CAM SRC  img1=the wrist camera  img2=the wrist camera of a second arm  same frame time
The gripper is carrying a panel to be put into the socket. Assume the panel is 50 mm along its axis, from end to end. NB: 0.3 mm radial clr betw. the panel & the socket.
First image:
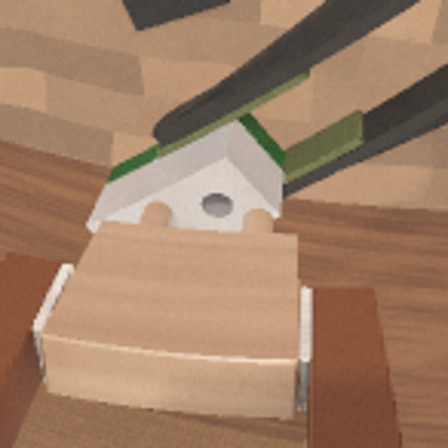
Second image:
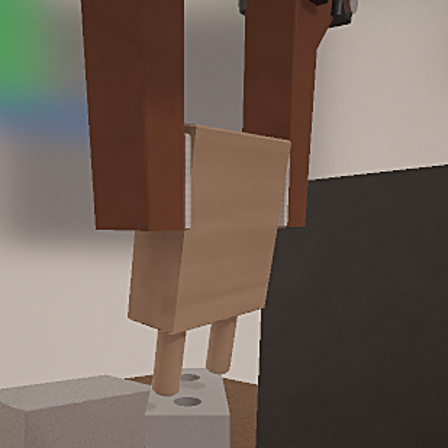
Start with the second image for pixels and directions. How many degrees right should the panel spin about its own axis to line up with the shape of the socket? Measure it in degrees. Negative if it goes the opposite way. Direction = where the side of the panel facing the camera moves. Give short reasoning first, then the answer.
Across its leading end, its midline runs from (183, 376) to (202, 384)
Matched to the socket, that would run from (180, 379) to (205, 381)
So it's rolled about 37° left
Final answer: 37

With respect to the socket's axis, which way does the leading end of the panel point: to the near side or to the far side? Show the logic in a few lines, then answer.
If it were straight, the panel would be seen about 73° from end-on
It's seen about 67° from end-on
Its rear end leans 73 - 67 = 6° to the near side, so its leading end points to the far side
Final answer: Far side

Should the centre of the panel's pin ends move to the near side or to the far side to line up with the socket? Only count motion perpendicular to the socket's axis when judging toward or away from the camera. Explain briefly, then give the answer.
The second image: leading end at (192, 380), socket at (187, 388)
The first image: leading end at (208, 216), socket at (180, 223)
Let g be the gap along the axis, d the offset away from the second image's camera, and s the offset to the right in the second image
s ≈ 1.1 mm
In the second image it looks 1.7 mm out along the axis: 0.95 g + 0.3 d = 1.7
In the first image it looks 4.6 mm across the axis (right is positive): -0.64 d - 0.77 s = 4.6
Solving: g = 4.5 mm, d = -8.5 mm
Final answer: Far side

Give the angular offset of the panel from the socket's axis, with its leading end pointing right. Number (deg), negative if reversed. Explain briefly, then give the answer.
Leading end at (192, 380)
50 mm back along its center line: (224, 132)
If it were straight, that would be at (194, 132)
The difference has a component of 29.1 px right
At about 5.26 px/mm, that's 29.1 / 5.26 = 5.5 mm
Its rear end leans asin(5.5 / 50) = 6° that way, so its leading end points left
Final answer: -6

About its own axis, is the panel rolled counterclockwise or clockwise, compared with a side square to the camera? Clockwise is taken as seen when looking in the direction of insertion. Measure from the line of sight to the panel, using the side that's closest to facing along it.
Clockwise

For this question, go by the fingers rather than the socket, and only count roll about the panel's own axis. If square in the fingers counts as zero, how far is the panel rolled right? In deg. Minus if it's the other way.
0

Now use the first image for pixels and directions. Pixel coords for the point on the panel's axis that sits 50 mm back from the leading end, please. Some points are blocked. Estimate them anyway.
(167, 383)

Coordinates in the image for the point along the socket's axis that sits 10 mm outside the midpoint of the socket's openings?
(171, 254)

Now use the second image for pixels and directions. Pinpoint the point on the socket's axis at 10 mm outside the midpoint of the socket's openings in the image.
(187, 346)

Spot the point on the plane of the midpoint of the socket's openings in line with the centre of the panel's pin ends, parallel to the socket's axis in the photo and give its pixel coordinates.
(192, 400)

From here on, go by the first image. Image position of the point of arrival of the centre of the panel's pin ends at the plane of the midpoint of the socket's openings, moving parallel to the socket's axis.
(211, 203)
